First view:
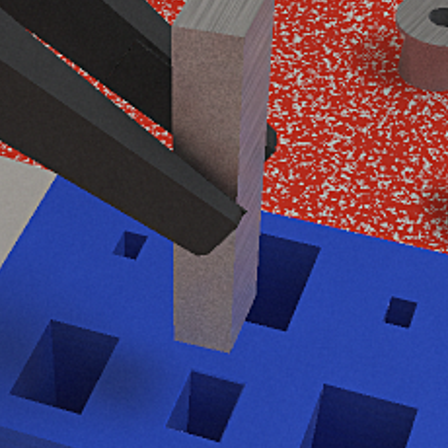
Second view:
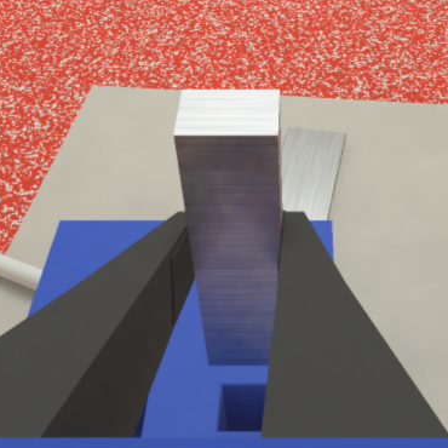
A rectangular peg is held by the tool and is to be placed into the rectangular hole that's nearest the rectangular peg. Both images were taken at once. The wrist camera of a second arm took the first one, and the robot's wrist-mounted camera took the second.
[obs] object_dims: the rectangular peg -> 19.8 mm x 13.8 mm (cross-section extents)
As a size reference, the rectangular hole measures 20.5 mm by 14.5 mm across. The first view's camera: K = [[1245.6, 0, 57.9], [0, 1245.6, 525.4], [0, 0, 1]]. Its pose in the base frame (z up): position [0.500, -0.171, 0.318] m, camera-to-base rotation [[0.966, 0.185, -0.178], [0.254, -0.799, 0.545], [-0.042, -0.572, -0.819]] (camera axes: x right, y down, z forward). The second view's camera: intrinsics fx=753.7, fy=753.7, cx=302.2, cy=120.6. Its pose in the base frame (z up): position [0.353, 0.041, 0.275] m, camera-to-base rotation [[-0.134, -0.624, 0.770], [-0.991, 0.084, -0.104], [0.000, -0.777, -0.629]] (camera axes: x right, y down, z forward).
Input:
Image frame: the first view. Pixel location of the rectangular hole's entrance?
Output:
x=204, y=404

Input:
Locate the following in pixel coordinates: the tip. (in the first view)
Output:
x=215, y=317

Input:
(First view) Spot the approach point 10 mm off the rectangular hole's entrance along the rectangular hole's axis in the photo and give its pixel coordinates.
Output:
x=207, y=378

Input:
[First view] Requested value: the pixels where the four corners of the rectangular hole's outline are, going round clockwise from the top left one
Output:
x=191, y=369, x=243, y=383, x=219, y=441, x=165, y=425

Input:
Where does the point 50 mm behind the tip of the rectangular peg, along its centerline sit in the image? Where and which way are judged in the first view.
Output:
x=220, y=143

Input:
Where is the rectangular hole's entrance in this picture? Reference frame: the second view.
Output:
x=254, y=407

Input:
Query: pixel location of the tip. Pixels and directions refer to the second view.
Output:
x=247, y=342

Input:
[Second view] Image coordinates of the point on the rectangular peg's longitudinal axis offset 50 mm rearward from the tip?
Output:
x=237, y=218

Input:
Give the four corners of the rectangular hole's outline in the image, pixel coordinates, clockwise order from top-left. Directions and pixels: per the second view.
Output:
x=221, y=384, x=290, y=384, x=289, y=430, x=217, y=430

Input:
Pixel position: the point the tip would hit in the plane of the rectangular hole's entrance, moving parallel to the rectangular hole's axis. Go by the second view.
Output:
x=252, y=405

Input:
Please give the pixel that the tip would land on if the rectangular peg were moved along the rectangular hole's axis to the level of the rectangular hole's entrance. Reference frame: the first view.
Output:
x=207, y=403

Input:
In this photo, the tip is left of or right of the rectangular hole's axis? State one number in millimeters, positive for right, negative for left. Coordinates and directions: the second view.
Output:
-1

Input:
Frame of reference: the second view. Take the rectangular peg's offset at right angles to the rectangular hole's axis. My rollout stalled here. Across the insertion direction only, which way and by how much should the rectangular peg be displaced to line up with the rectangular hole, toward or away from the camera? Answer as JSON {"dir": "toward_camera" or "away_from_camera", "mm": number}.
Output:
{"dir": "toward_camera", "mm": 1}

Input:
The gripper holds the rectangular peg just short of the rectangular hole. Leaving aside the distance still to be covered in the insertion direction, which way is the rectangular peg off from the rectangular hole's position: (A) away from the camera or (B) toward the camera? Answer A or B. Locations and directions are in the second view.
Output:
A

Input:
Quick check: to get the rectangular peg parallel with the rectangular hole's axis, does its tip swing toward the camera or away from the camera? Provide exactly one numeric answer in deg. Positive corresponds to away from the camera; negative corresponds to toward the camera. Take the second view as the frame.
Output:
-2
